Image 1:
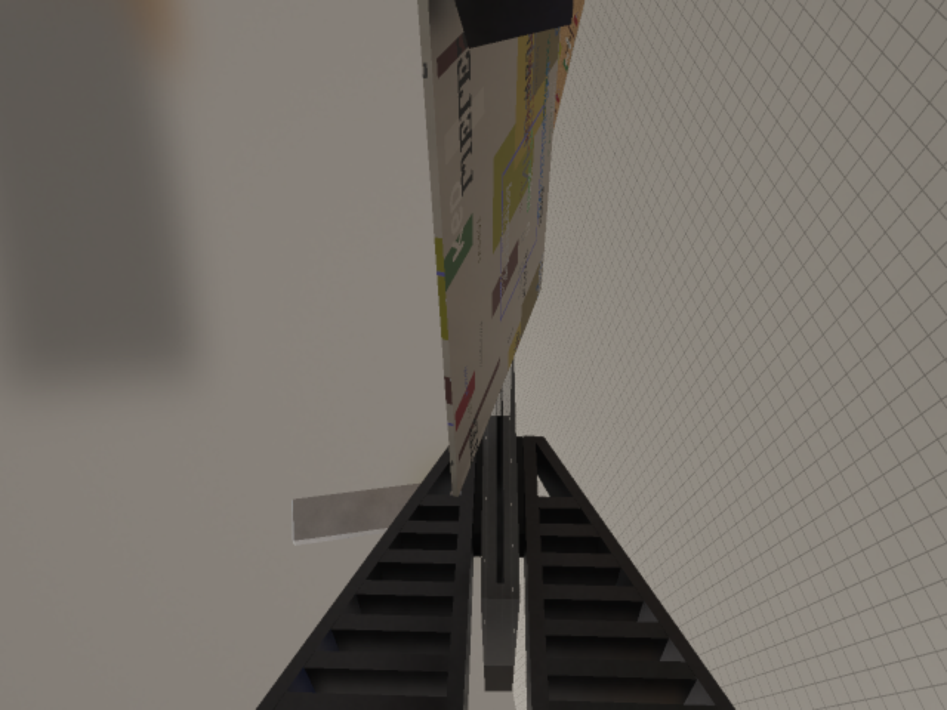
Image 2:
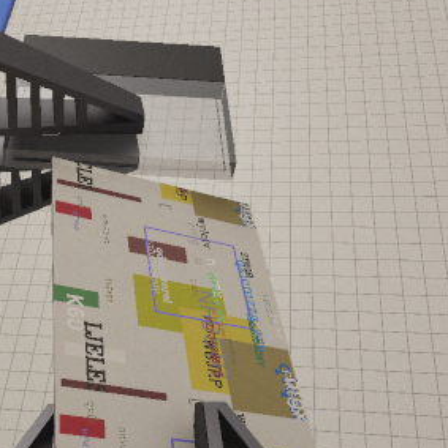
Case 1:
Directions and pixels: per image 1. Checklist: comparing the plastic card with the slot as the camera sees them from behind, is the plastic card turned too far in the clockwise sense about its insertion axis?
Yes
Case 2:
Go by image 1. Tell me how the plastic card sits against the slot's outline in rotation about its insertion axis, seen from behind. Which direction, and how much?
Clockwise, 17 degrees
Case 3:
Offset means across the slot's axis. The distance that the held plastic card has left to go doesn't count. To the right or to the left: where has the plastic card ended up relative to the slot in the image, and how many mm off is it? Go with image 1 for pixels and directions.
To the right, 0.6 mm
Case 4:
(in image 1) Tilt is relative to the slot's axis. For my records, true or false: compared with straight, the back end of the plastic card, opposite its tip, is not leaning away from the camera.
False
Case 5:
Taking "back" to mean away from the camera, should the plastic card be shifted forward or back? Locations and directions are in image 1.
forward
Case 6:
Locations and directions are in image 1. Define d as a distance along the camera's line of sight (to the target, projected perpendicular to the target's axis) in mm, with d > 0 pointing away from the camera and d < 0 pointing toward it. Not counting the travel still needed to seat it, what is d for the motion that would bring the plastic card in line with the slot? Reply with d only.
-9.1
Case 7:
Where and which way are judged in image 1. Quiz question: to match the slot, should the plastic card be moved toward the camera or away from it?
Toward it
